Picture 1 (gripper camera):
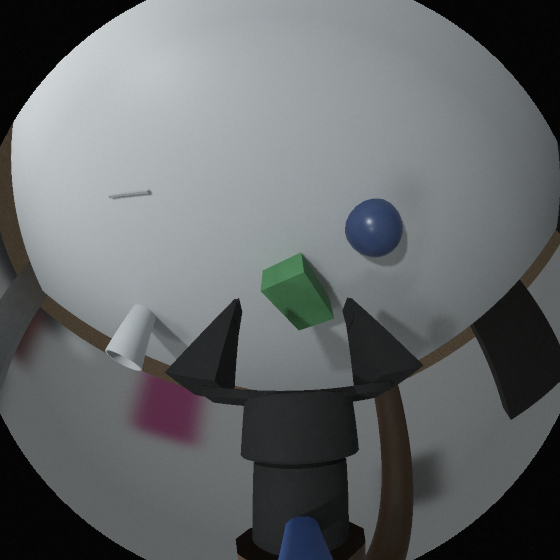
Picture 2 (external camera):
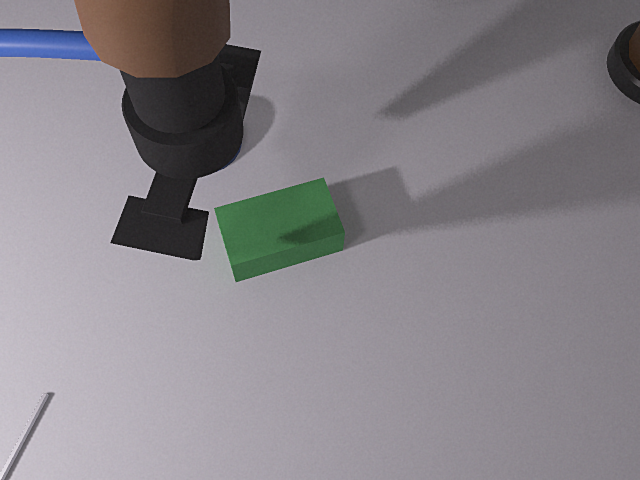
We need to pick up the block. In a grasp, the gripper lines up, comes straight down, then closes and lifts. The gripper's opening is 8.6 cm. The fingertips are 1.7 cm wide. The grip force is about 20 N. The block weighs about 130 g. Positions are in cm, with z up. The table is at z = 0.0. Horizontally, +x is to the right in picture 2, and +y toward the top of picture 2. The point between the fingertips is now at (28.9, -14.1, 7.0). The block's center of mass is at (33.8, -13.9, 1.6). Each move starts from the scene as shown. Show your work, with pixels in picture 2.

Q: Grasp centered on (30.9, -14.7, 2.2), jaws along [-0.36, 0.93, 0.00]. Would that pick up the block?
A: Open fingertips: (224, 189) and (260, 285)
Their height above the table: 2.2 cm
Way in: clear.
The fingers overlap it by 1.1 cm from their tips.
Width at the pads: 5.0 cm
Once gripped, the pads press on it head-on.
Weight: about 130 g
Center of mass: (279, 229), 3.0 cm horizontally from the middle of where it's gripped
The pads can hold that.
Answer: Yes

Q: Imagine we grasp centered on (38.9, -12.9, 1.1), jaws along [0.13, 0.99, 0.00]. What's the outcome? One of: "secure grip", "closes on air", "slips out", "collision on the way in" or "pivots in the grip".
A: Open fingertips: (340, 272) and (352, 175)
Their height above the table: 1.1 cm
Way in: clear.
The fingers overlap it by 2.2 cm from their tips.
They meet a corner or a slope.
That's too steep for friction to hold.
Answer: slips out

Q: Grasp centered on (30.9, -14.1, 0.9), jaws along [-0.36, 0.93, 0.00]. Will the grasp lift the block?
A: Open fingertips: (226, 191) and (261, 284)
Their height above the table: 0.9 cm
Way in: clear.
The fingers overlap it by 2.4 cm from their tips.
Width at the pads: 5.1 cm
Once gripped, the pads press on it about 5° from head-on.
Weight: about 130 g
Center of mass: (279, 229), 2.8 cm horizontally from the middle of where it's gripped
The pads can hold that.
Answer: Yes.

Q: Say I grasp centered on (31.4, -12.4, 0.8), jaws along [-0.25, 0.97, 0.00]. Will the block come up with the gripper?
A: Open fingertips: (239, 172) and (262, 266)
Their height above the table: 0.8 cm
Way in: a finger hits the block at (249, 256).
Answer: No
